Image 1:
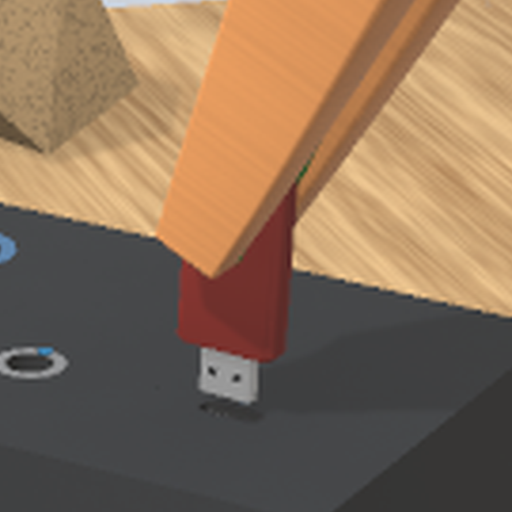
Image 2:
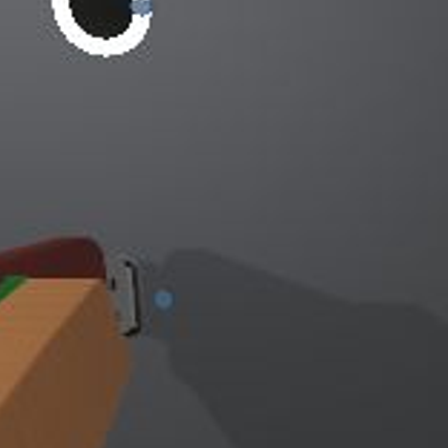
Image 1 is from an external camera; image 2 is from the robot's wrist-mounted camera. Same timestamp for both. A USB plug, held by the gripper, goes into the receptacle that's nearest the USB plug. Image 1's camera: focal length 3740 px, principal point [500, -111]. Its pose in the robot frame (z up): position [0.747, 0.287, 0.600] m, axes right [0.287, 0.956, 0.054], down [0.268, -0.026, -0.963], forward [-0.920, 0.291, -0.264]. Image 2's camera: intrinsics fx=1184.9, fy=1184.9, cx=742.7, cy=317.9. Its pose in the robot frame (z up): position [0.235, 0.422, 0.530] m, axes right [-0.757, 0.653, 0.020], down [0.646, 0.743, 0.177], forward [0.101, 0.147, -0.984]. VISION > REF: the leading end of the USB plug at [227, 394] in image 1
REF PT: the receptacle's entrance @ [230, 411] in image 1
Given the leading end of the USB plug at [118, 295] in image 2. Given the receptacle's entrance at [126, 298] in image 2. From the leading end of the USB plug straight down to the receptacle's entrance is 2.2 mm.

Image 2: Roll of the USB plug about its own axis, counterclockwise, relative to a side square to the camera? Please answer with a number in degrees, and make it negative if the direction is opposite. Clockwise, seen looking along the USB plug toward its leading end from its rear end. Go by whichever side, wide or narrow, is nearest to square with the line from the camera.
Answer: -21.1

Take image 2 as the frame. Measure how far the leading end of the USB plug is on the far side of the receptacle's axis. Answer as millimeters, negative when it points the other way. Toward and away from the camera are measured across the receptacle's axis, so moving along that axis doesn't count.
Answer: 0
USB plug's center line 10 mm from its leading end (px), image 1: [232, 324]
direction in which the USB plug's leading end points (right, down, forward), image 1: [-0.08, 0.96, 0.28]
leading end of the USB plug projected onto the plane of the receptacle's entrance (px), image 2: [128, 292]
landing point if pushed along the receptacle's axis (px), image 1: [227, 410]
